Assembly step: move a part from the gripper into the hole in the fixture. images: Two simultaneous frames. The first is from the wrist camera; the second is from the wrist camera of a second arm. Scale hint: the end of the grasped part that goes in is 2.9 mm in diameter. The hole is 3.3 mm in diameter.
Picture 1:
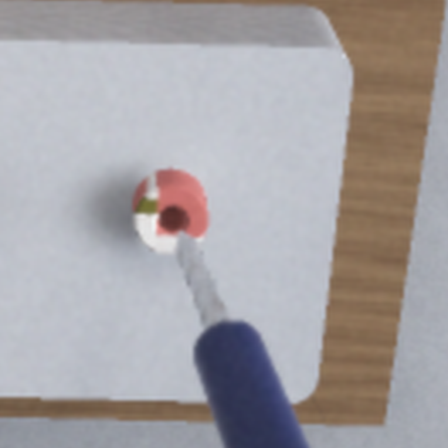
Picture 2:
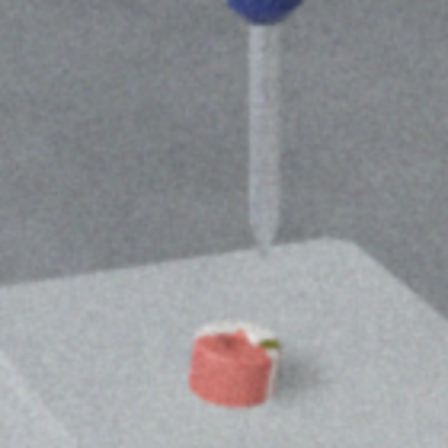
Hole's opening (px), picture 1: (171, 221)
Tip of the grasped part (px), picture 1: (181, 232)
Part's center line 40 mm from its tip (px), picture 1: (254, 419)
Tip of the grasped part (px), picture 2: (264, 258)
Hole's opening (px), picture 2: (238, 340)
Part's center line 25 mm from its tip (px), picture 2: (265, 26)
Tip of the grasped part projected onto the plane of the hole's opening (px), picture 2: (248, 355)
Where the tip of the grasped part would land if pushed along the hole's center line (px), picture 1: (177, 196)
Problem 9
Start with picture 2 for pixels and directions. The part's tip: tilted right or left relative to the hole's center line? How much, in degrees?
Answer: Right, 8°
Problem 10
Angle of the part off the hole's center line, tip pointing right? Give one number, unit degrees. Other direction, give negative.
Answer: 8
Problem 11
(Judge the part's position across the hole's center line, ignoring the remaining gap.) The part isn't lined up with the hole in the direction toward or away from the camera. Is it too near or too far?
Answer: Too near
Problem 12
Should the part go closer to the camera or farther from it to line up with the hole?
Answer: Farther
